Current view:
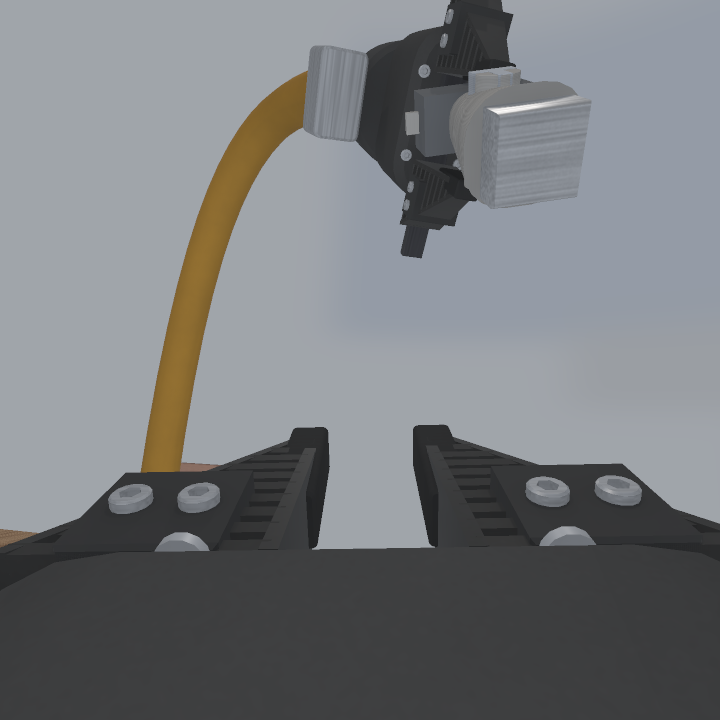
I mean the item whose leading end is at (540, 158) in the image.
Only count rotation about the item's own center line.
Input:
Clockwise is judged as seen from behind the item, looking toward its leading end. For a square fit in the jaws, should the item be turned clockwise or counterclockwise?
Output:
counterclockwise

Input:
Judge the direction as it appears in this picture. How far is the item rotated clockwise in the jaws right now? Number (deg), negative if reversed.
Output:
-17
